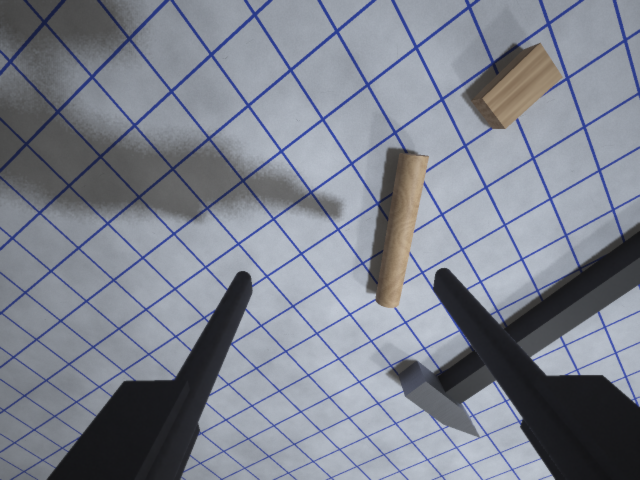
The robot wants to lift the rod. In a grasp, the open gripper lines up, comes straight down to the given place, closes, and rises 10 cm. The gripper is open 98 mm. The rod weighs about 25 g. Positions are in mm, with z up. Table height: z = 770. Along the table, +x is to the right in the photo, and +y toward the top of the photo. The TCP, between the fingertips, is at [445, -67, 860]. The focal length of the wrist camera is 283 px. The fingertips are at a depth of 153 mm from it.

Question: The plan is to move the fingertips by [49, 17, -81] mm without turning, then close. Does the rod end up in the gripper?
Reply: Yes.

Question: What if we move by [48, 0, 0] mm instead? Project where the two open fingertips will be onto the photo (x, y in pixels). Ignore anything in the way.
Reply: [340, 283] and [522, 280]

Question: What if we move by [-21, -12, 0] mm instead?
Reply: [215, 302] and [391, 300]

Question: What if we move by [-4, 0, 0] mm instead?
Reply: [245, 283] and [426, 280]

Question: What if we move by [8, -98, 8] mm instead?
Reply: [274, 424] and [428, 422]

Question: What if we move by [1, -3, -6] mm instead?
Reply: [256, 283] and [429, 280]

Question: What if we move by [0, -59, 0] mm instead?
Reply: [260, 367] and [419, 365]

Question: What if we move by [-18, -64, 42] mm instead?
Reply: [206, 442] and [408, 440]
